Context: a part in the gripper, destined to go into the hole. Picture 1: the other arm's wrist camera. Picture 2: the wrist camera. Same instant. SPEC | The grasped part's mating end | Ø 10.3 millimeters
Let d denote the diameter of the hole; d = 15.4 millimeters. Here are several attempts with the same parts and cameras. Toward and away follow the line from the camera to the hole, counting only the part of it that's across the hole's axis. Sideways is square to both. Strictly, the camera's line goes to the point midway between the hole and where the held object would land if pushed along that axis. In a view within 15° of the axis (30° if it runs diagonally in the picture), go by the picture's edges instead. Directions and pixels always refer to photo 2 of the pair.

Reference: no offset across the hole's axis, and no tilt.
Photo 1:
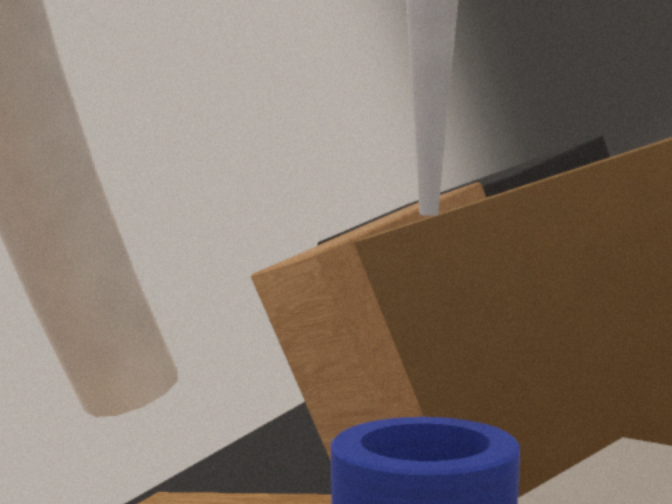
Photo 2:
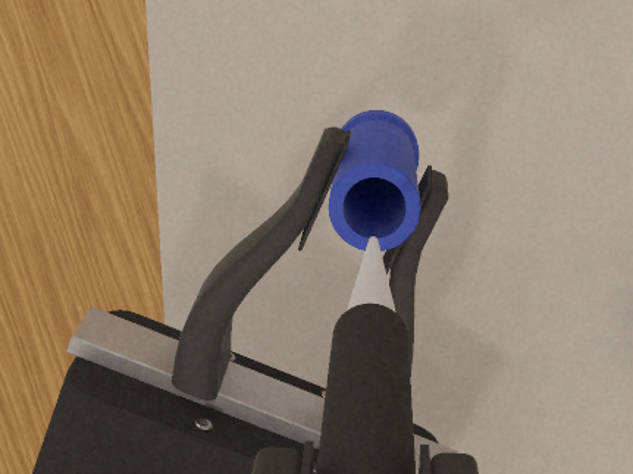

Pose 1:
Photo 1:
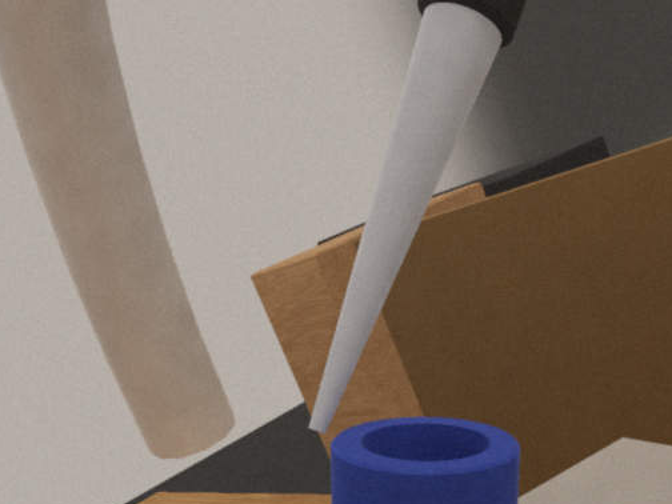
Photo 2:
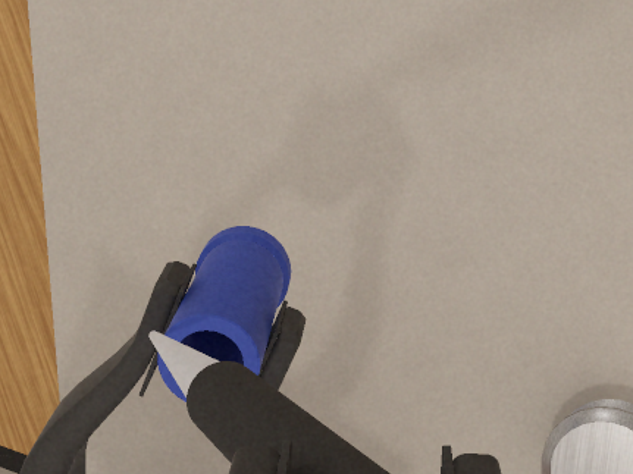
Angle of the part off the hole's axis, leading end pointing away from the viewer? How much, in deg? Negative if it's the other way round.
21
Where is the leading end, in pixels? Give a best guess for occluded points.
(153, 335)
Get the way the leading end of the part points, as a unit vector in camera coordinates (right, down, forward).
[-0.40, -0.16, 0.90]
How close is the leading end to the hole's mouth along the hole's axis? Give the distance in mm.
0.6 mm

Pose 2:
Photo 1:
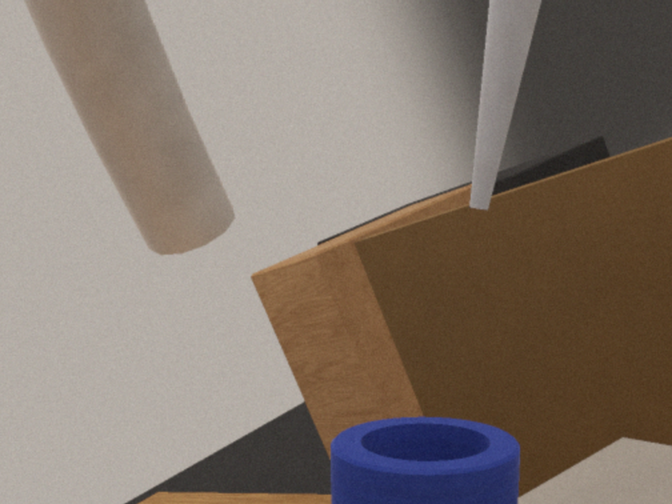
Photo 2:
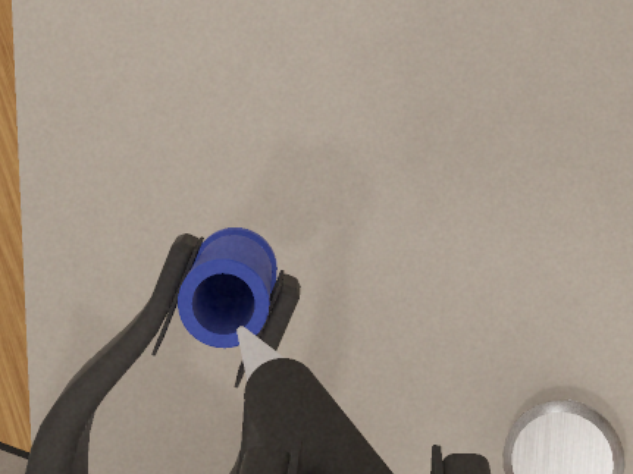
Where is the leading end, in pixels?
(241, 330)
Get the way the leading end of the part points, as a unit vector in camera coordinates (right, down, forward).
[-0.24, -0.17, 0.96]
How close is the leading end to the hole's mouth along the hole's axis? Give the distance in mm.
27.1 mm

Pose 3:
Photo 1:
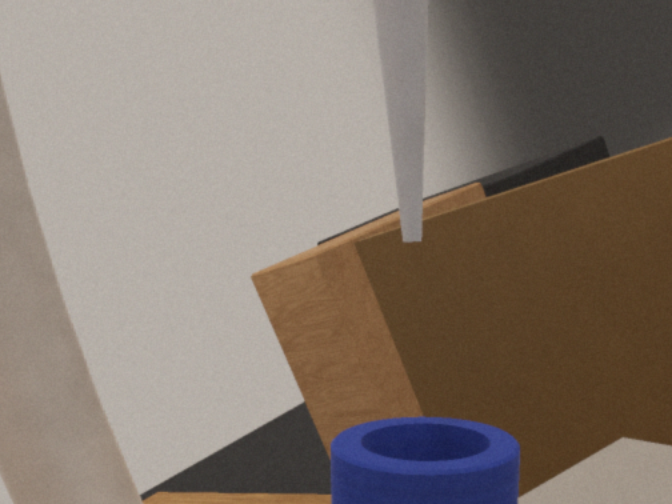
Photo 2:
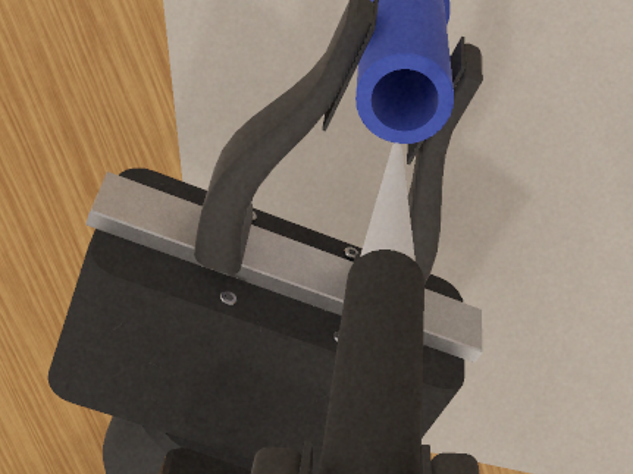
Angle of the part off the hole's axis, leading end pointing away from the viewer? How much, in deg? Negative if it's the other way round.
4
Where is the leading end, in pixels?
(396, 147)
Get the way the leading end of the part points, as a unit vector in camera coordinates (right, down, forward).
[0.06, -0.54, 0.84]
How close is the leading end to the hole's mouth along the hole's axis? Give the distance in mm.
23.4 mm
